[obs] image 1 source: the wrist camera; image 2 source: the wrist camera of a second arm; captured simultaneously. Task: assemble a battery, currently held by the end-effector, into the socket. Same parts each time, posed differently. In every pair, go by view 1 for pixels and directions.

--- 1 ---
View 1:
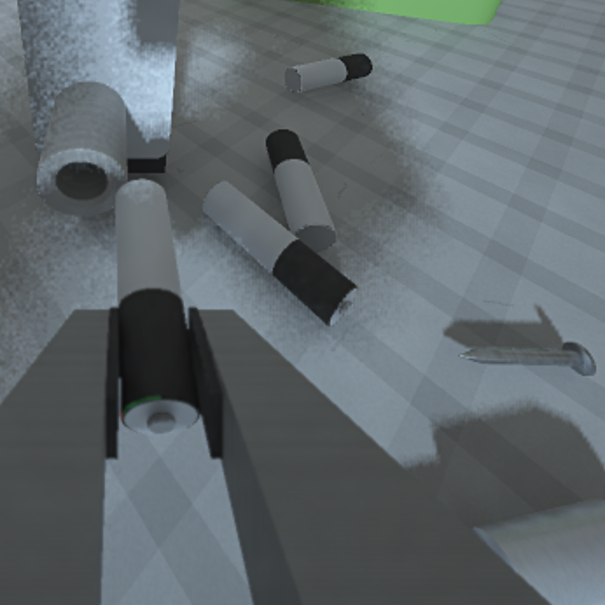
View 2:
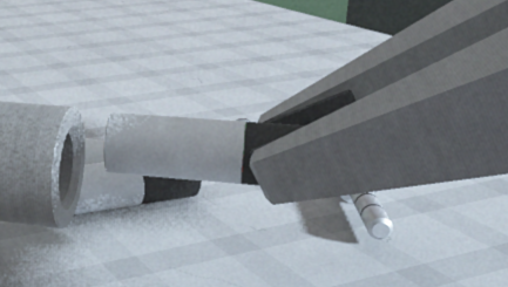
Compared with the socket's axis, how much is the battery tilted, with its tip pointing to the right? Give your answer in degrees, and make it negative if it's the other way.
-2

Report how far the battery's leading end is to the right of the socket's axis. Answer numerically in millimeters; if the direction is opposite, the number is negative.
17.1

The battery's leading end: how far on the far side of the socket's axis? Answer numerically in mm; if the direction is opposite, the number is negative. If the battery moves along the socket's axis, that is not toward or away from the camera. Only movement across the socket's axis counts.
-1.0

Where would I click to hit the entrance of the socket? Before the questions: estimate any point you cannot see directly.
(81, 185)

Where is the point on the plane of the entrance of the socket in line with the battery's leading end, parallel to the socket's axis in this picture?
(139, 184)

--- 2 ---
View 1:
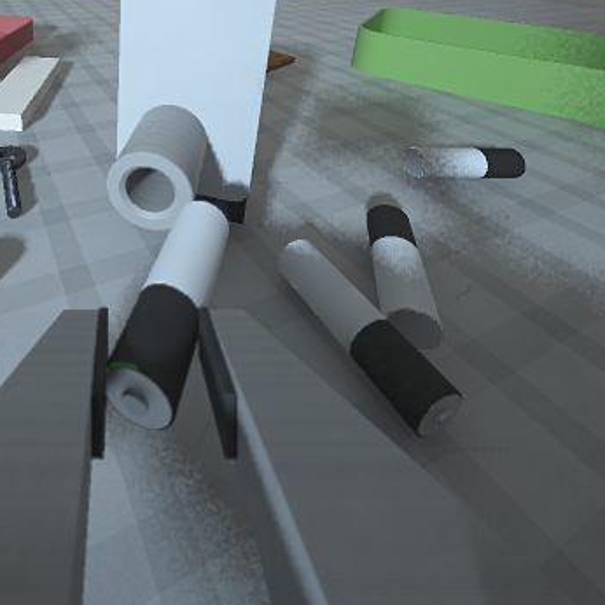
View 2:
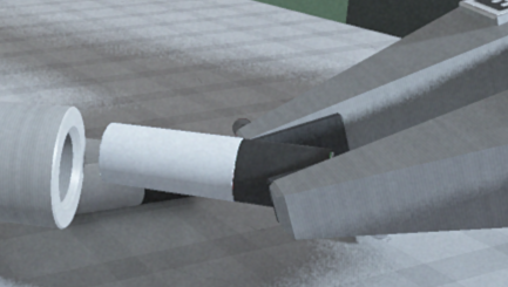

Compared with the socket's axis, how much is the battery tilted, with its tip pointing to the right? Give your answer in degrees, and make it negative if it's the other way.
7

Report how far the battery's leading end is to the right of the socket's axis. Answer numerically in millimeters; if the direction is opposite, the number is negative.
17.4

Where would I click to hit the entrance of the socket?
(148, 193)

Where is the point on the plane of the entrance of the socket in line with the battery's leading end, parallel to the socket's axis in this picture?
(205, 212)

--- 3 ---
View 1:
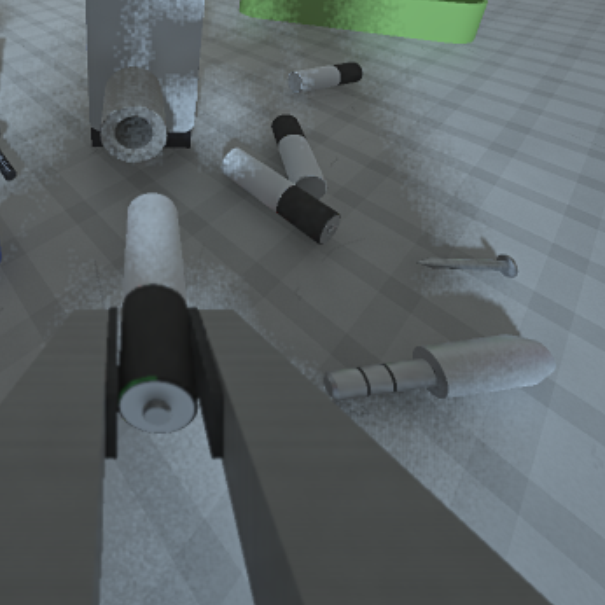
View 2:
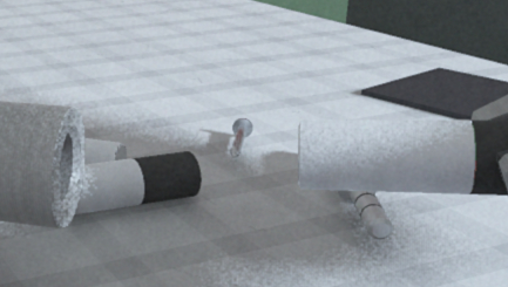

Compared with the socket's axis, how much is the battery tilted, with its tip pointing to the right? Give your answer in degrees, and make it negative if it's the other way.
2

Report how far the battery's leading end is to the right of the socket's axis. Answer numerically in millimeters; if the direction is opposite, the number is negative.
5.4

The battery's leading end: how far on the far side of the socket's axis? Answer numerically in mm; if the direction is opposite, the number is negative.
-5.7

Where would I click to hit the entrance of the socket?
(133, 135)

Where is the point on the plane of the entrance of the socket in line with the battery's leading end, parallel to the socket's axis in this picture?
(146, 122)

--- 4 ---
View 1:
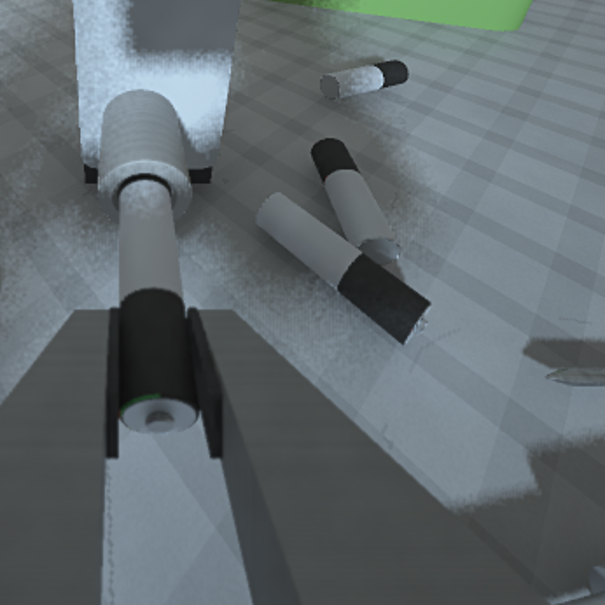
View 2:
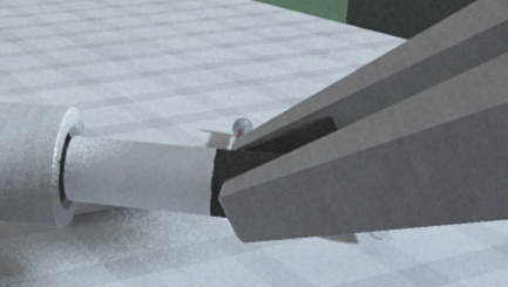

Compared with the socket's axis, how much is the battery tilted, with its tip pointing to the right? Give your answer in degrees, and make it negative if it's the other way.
0

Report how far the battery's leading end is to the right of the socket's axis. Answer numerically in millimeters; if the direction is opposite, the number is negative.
0.0

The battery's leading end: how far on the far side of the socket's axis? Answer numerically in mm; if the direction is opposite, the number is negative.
0.0

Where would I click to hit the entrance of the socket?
(144, 197)

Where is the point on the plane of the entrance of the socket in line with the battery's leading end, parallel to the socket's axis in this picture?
(144, 197)
